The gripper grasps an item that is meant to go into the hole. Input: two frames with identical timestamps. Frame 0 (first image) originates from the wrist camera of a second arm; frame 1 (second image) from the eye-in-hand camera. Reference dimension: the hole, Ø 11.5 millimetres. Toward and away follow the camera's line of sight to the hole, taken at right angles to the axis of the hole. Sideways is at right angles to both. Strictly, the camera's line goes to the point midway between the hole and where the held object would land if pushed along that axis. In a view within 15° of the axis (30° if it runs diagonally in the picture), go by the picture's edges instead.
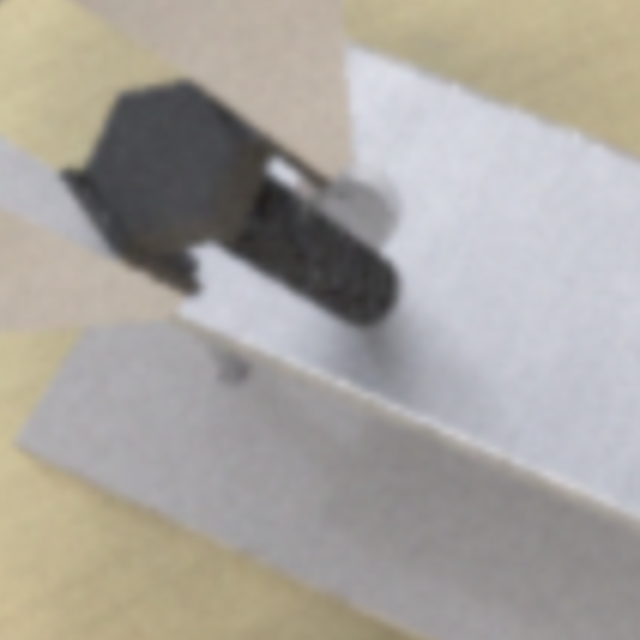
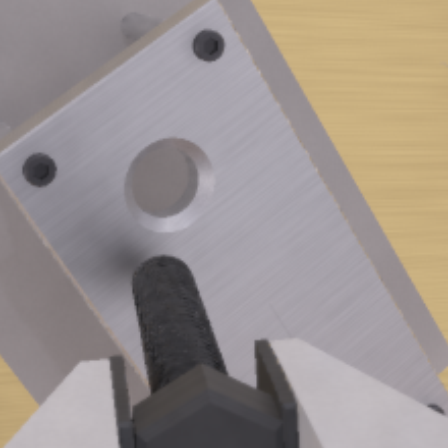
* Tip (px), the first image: (365, 290)
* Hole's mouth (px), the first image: (342, 211)
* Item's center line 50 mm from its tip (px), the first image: (187, 172)
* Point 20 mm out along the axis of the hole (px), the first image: (317, 137)
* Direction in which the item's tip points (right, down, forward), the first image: [0.23, 0.27, 0.93]
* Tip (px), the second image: (163, 283)
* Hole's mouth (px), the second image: (170, 185)
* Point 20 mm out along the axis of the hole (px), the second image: (221, 216)
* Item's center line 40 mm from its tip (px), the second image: (193, 400)
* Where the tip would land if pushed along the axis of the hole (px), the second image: (150, 273)
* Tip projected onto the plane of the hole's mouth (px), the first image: (372, 308)
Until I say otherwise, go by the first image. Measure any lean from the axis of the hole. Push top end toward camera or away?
away
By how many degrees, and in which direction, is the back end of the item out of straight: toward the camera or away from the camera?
5°, toward the camera
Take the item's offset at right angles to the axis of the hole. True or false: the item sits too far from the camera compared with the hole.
False
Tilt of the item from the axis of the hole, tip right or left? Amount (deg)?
Right, 15 degrees
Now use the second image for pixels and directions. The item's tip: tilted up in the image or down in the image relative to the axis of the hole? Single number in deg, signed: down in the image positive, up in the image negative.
-2
